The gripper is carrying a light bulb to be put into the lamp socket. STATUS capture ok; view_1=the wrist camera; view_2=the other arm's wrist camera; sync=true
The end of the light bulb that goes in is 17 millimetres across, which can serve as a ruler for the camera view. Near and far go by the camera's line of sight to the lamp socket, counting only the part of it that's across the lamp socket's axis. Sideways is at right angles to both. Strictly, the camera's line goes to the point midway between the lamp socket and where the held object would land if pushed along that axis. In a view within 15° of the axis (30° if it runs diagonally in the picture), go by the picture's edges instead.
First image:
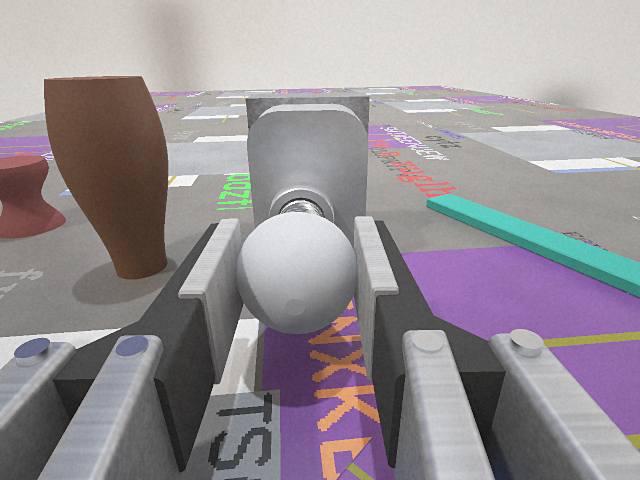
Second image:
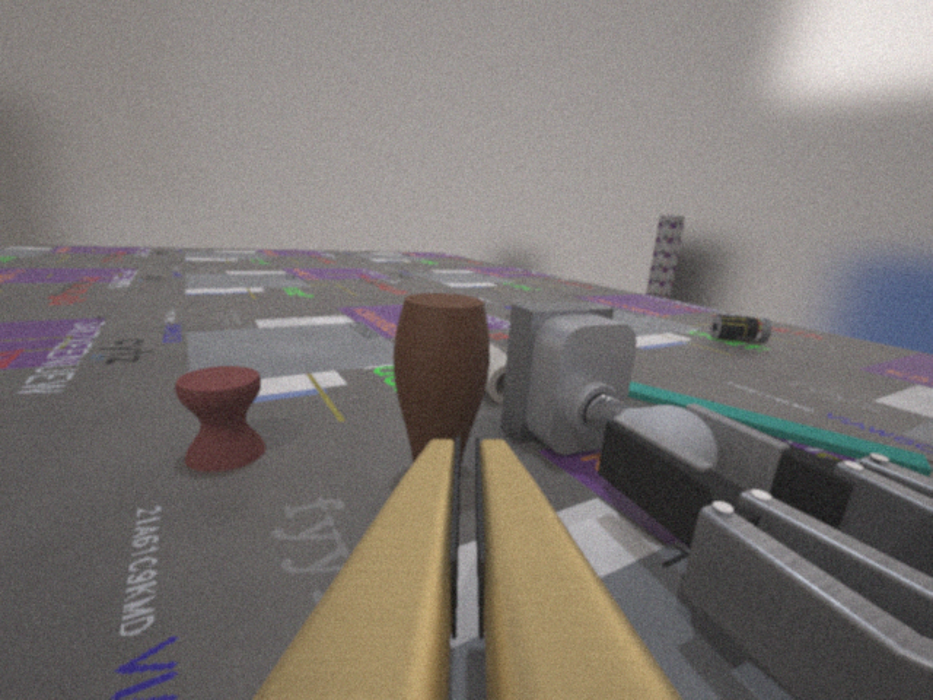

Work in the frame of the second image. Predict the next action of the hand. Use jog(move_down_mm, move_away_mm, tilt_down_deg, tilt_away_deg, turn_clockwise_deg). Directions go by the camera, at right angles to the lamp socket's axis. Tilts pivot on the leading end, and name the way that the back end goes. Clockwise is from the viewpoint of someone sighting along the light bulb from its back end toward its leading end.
jog(0.2, 0.1, 0, 0, 0)
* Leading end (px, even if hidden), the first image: (301,220)
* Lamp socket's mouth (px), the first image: (301,220)
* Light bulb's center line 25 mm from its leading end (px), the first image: (299,251)
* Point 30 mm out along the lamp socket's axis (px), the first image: (297,258)
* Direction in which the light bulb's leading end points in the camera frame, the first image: [-0.02, -0.43, 0.90]
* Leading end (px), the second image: (600,411)
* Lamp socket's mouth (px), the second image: (598,411)
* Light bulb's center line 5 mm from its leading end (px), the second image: (607,416)
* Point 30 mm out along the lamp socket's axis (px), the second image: (648,440)
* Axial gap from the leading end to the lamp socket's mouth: 1.3 mm
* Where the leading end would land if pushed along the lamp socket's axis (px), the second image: (598,410)
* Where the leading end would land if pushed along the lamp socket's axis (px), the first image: (301,219)
